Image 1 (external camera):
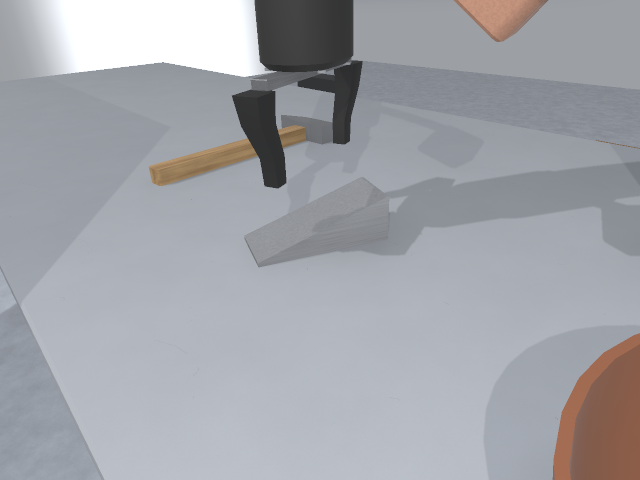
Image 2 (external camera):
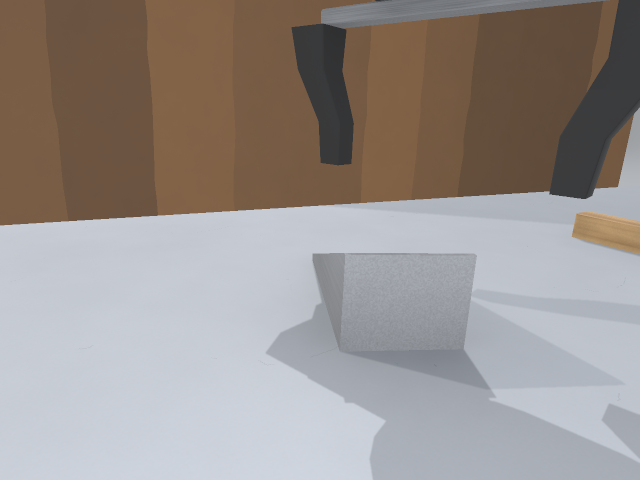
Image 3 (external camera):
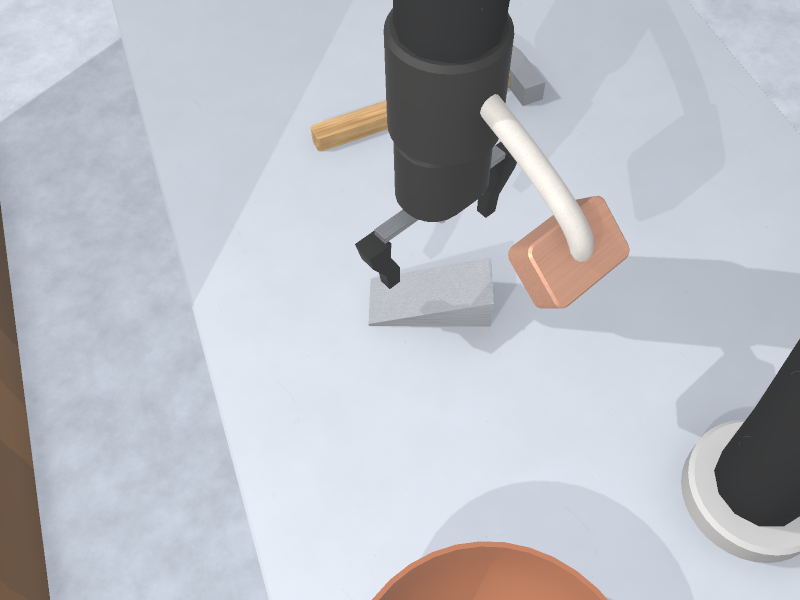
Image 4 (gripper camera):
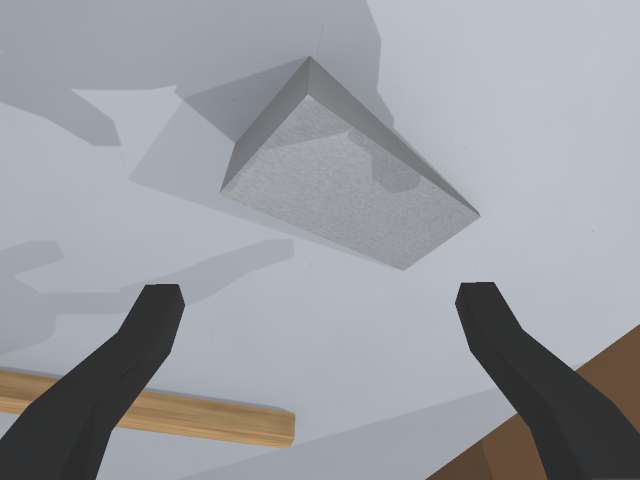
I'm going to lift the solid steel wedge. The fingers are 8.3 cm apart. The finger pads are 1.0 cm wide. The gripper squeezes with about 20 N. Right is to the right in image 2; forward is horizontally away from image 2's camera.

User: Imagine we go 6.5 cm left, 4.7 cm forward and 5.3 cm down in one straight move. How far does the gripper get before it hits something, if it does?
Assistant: About 4.6 cm
